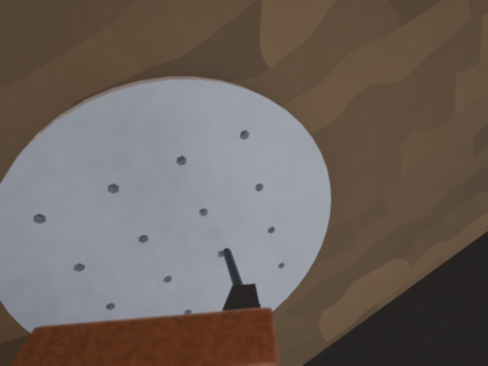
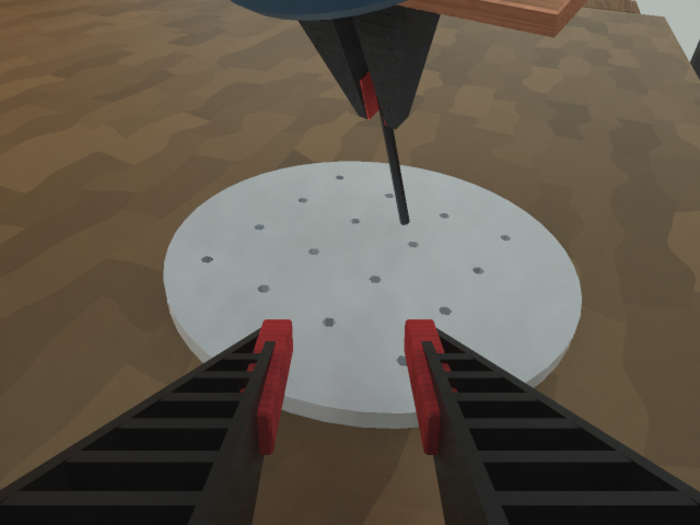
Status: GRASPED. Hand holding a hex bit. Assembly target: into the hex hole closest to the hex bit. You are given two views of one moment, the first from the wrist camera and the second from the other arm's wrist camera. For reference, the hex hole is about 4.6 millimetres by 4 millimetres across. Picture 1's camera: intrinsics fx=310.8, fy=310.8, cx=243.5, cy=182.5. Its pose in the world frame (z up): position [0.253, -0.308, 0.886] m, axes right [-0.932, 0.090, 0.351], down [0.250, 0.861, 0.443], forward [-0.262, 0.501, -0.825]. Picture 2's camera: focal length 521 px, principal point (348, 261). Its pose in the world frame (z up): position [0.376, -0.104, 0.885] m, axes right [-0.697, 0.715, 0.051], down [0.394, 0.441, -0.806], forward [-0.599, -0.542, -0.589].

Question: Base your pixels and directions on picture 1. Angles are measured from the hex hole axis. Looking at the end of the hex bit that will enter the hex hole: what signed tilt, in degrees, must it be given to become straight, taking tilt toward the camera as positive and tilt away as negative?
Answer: 16°

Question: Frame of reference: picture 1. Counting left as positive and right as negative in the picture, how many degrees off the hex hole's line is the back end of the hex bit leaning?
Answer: 4°

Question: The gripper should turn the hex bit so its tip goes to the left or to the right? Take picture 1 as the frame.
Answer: So the tip goes to the left.

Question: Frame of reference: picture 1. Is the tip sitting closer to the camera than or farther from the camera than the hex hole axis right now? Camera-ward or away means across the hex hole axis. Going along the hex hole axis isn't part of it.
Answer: Closer

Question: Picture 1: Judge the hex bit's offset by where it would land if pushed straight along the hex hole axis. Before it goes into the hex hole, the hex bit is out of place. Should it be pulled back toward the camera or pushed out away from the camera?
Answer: Pushed out

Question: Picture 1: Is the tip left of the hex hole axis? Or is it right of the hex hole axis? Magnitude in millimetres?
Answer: Right, 3.0 mm

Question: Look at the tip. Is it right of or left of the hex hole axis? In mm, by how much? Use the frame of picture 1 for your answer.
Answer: Right, 3.0 mm

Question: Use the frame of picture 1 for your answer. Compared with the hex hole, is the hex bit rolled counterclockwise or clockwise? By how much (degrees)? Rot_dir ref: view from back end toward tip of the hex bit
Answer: Unclear from this view: probably between 14° clockwise and 16° counterclockwise. I'd look again from closer, or from another side.
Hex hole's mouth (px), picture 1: (221, 254)
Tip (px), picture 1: (226, 251)
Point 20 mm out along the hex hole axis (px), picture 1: (234, 282)
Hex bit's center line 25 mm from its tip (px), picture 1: (236, 279)
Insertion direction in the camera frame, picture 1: [-0.35, -0.44, 0.83]
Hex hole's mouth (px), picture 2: (413, 244)
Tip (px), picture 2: (405, 223)
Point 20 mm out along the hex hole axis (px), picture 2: (419, 200)
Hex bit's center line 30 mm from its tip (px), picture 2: (392, 152)
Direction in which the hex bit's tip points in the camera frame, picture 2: [0.21, 0.84, 0.50]
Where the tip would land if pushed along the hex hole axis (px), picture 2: (403, 236)
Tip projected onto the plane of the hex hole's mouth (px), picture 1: (222, 243)

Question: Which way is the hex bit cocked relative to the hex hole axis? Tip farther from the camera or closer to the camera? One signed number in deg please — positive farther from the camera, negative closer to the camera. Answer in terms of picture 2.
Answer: -2
